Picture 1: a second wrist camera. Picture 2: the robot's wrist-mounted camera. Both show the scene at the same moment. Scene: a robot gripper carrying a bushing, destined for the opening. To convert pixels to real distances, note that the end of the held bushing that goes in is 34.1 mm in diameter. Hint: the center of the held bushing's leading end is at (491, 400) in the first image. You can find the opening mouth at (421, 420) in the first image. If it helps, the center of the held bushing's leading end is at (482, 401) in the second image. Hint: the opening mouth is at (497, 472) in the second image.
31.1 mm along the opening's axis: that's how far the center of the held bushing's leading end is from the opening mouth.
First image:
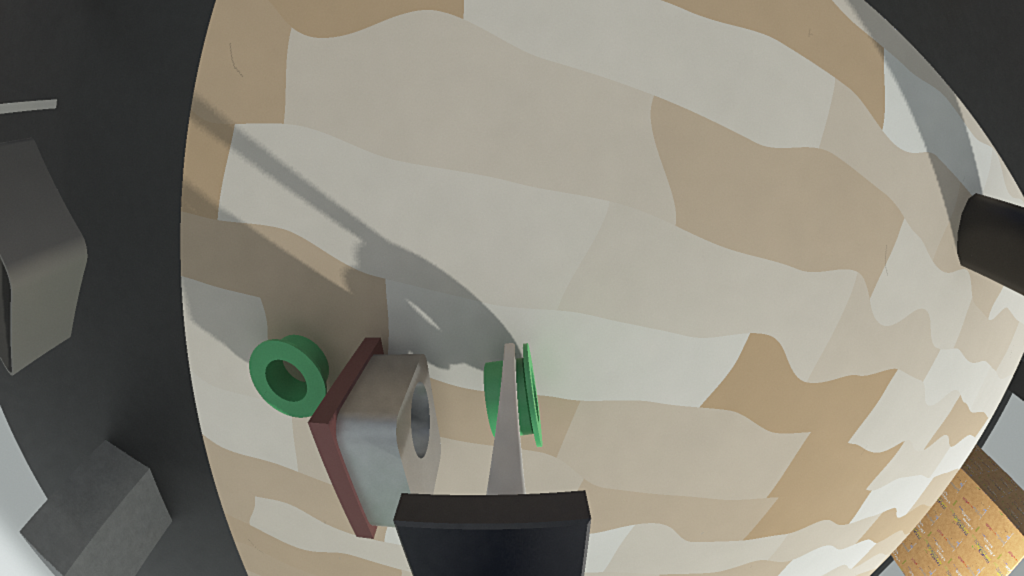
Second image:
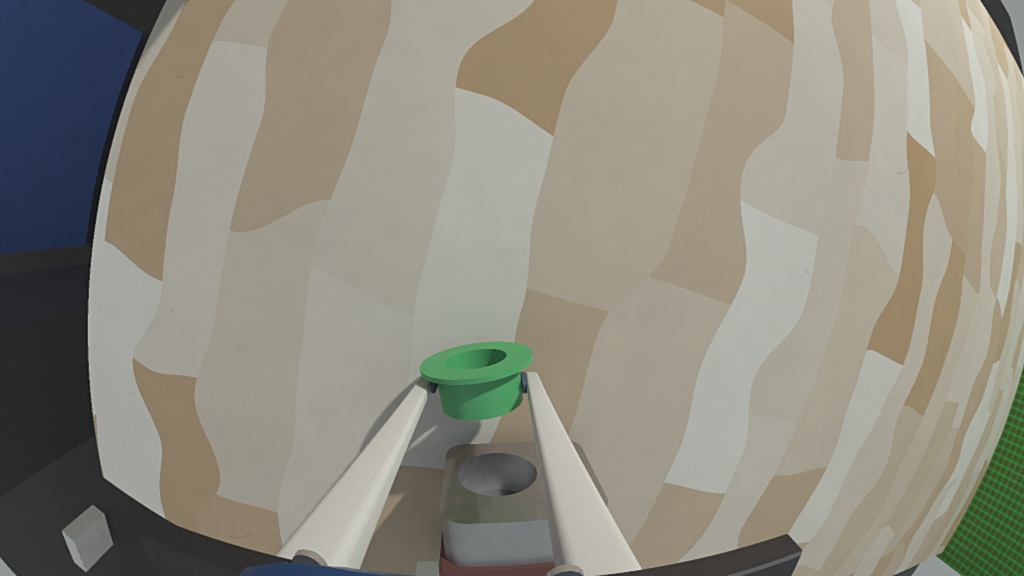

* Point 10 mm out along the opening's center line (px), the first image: (443, 420)
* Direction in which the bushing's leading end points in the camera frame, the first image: [-0.99, 0.15, 0.06]
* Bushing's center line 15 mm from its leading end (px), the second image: (477, 368)
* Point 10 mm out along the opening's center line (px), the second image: (496, 453)
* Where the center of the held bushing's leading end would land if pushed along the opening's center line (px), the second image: (484, 464)
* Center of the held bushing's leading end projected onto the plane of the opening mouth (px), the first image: (422, 401)
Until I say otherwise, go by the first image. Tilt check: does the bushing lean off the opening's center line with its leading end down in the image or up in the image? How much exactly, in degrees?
Down, 5.2°
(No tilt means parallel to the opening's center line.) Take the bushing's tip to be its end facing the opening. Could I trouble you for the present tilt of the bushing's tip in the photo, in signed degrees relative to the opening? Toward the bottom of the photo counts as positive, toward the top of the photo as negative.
+5.2°
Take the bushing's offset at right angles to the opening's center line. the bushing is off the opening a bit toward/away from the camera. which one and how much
away, 2.8 mm
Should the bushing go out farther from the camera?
No
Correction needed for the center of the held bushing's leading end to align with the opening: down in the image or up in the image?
Down
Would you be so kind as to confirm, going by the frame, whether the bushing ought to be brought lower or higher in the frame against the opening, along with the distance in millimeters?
Lower, 8.5 mm
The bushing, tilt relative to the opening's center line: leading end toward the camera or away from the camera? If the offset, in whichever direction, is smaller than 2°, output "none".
Away
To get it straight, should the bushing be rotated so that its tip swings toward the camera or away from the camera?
Toward the camera
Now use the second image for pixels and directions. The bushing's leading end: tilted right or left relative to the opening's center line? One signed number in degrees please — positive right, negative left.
6.7
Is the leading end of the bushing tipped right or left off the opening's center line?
Right
